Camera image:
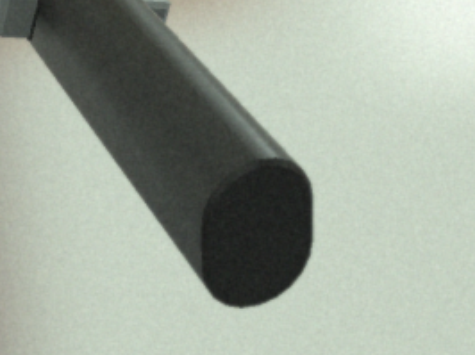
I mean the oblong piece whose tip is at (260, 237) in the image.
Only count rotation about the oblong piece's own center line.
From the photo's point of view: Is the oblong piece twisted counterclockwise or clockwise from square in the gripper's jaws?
Counterclockwise
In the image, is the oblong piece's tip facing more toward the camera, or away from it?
Toward
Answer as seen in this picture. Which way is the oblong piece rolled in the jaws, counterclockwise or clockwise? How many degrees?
Counterclockwise, 18°
